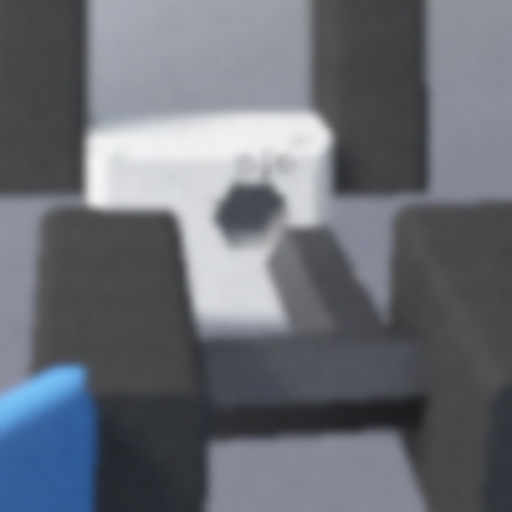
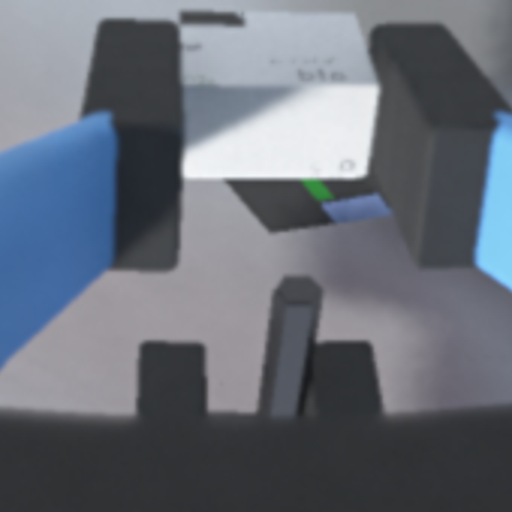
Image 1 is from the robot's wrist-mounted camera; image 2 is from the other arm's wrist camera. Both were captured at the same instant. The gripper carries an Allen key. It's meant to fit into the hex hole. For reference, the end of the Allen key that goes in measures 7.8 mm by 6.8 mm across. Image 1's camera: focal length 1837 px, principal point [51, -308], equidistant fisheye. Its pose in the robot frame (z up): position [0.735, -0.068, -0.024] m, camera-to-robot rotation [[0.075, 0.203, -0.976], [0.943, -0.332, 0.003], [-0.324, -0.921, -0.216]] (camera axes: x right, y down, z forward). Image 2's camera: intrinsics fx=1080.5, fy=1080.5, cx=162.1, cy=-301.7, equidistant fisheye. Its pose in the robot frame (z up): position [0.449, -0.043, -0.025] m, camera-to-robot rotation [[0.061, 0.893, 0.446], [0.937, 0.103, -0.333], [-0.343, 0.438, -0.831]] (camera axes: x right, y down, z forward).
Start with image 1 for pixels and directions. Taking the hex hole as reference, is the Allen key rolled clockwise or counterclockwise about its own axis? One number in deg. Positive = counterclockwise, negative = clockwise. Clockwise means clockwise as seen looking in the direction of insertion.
2
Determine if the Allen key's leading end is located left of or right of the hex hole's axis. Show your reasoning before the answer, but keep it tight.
Tip at [306, 259], hex hole at [251, 216]
Gap along the axis ≈ 24.8 mm
Pushed straight in, it lands at [277, 201]
Its miss has a component of 25.4 px right
Scale that way ≈ 9.65 px/mm
Offset = 25.4 / 9.65 = 2.6 mm
=> right
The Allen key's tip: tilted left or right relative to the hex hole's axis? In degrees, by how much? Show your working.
Tip at [306, 259]
30 mm back along its center line: [354, 357]
If it were straight, that would be at [353, 357]
The difference has a component of 0.9 px right
At about 13.33 px/mm, that's 0.9 / 13.33 = 0.1 mm
Its back end leans asin(0.1 / 30) = 0° that way
=> 0°
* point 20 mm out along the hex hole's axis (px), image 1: [271, 263]
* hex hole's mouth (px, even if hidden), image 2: [296, 152]
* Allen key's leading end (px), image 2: [298, 288]
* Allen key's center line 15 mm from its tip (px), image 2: [289, 354]
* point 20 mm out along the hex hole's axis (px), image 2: [283, 258]
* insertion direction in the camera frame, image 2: [0.04, -0.98, -0.20]
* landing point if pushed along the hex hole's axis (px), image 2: [316, 158]
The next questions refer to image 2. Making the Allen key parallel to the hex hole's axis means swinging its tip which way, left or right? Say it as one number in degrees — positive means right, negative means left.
0
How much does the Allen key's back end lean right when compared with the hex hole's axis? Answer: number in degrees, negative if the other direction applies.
0
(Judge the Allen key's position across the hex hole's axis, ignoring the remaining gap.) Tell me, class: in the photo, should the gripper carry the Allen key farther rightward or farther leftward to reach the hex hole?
It should carry it farther leftward.
